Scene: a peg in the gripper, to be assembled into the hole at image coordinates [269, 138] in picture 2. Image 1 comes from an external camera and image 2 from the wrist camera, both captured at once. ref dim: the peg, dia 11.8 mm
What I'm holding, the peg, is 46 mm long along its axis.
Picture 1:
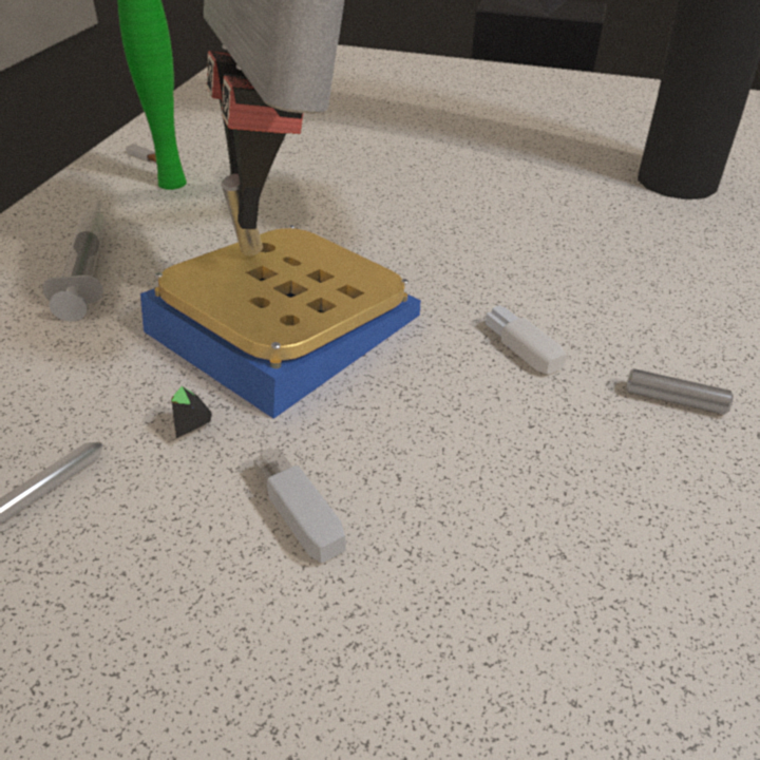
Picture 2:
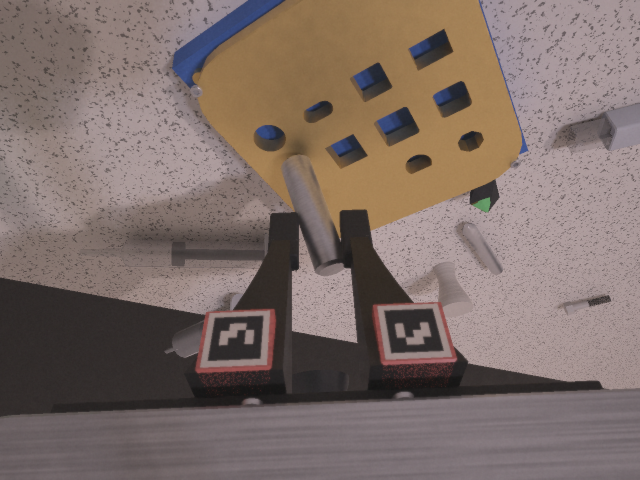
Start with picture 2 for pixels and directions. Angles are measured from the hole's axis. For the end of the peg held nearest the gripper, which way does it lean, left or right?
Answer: right

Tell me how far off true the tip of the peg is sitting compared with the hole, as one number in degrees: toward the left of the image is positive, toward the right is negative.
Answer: 17°

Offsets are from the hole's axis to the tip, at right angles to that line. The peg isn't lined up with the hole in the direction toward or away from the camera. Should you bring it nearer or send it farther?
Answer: Nearer

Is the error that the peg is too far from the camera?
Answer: Yes

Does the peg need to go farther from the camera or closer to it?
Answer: Closer to the camera, by 7.5 mm.

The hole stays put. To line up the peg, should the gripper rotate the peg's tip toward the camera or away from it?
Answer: Rotate the tip 13° away from the camera.

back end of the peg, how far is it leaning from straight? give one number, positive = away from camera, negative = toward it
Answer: +13°

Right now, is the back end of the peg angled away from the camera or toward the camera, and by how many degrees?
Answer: Away from the camera, 13 degrees

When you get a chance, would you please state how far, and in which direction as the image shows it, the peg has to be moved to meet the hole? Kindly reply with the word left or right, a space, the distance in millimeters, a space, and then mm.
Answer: left 9.8 mm

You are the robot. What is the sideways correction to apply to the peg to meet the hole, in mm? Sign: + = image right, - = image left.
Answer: -9.8 mm
